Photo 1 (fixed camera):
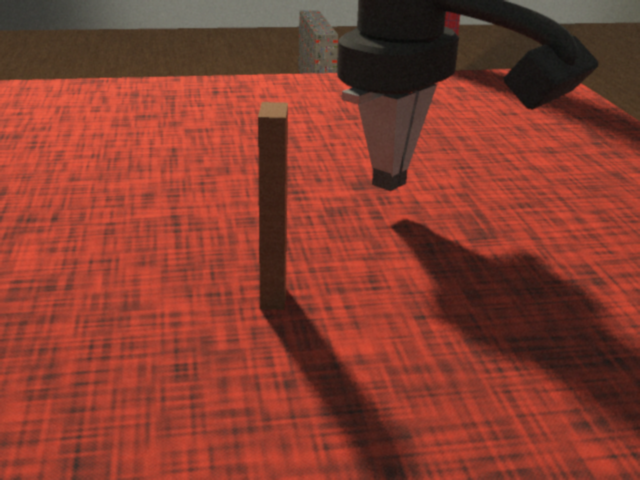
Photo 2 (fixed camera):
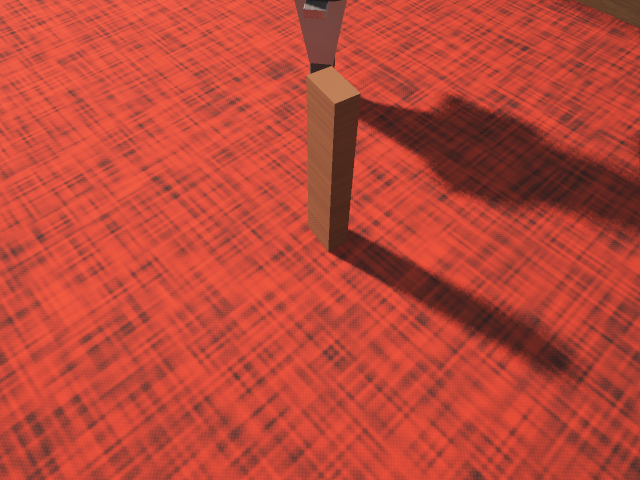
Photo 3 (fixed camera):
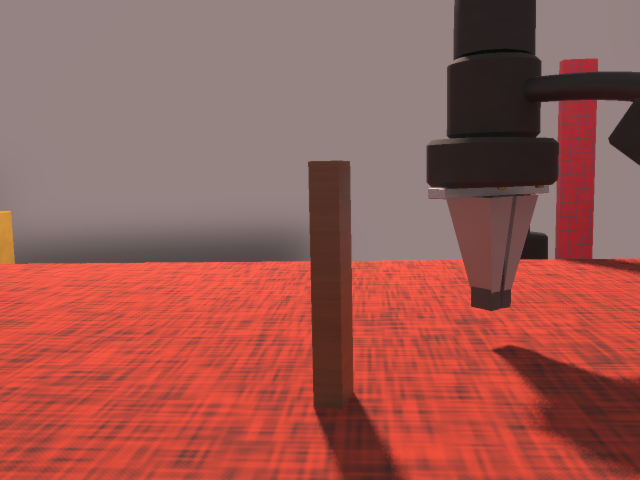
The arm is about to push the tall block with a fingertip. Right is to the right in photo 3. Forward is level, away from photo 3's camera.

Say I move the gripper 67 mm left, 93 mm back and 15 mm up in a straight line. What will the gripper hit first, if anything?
The tall block
